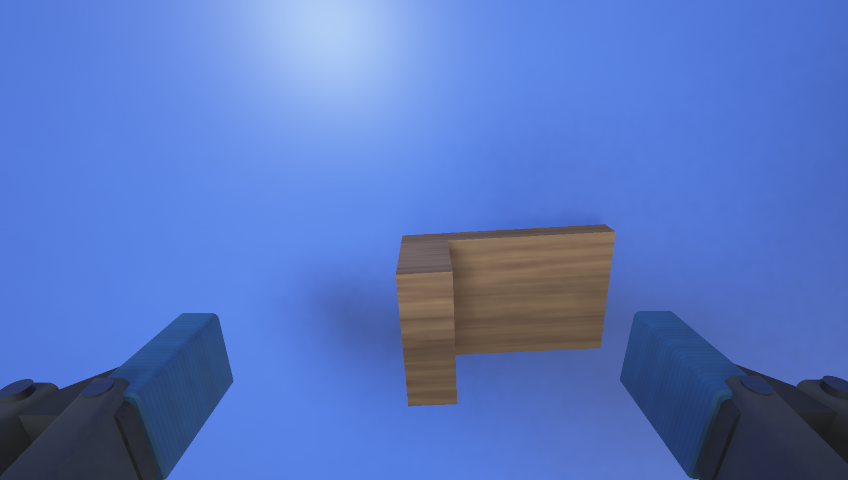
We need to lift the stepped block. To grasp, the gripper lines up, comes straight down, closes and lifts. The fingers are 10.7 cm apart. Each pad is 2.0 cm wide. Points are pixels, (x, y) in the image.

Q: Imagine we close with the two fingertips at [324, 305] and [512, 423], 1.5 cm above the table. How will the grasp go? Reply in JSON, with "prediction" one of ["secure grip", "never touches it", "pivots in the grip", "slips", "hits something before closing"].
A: {"prediction": "slips"}
